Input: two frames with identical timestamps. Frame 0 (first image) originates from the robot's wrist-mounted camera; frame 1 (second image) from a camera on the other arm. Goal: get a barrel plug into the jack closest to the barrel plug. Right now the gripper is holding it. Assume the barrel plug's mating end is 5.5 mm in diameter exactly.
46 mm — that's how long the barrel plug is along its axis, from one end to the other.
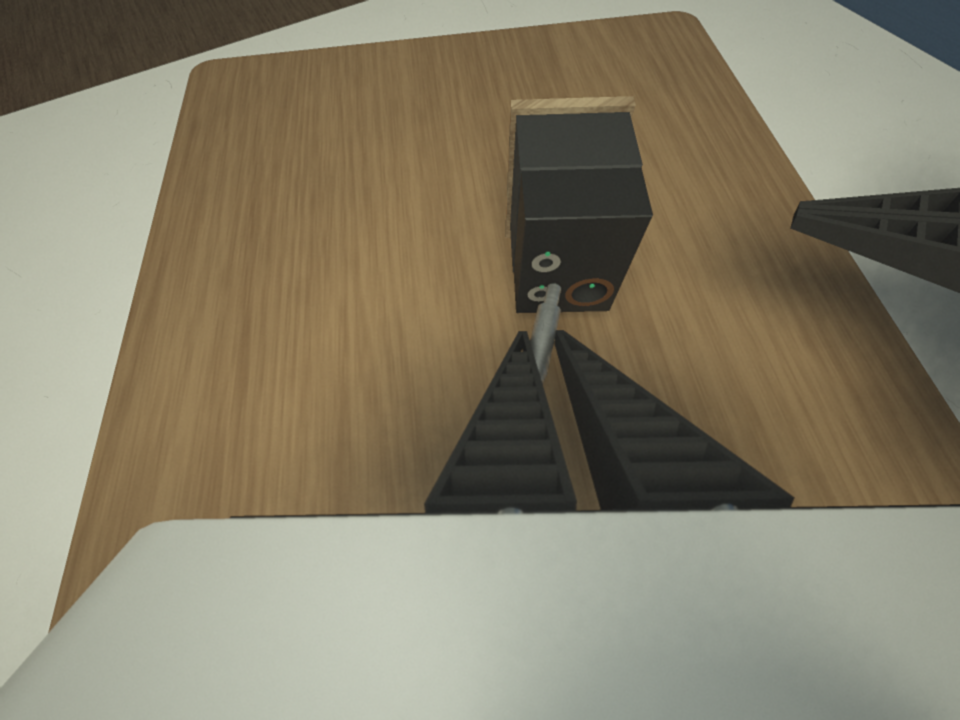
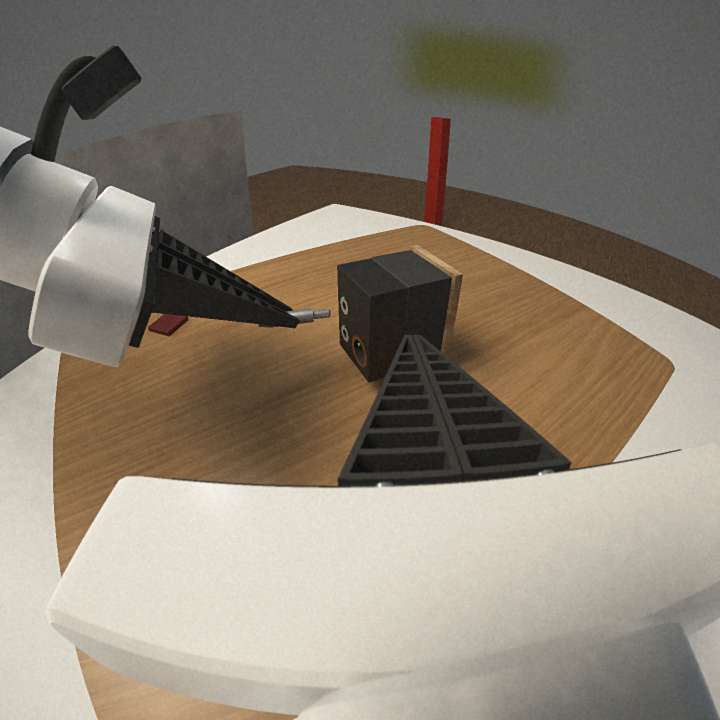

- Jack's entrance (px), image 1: x=546, y=263
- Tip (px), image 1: x=554, y=286
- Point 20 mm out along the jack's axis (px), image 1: x=550, y=304
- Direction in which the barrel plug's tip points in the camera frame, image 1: [0.25, -0.88, 0.40]
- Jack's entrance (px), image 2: x=344, y=305
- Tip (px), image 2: x=330, y=312
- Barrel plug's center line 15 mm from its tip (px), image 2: x=306, y=315
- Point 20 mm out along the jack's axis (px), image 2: x=315, y=313
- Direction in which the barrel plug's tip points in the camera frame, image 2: [0.98, -0.13, 0.14]
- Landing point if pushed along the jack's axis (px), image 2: x=345, y=308
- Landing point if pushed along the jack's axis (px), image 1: x=552, y=264
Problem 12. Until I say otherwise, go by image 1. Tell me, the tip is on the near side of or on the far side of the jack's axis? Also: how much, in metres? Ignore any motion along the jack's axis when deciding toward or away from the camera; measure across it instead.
0.001 m to the far side
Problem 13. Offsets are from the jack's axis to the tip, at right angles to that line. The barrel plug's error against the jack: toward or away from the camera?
Away
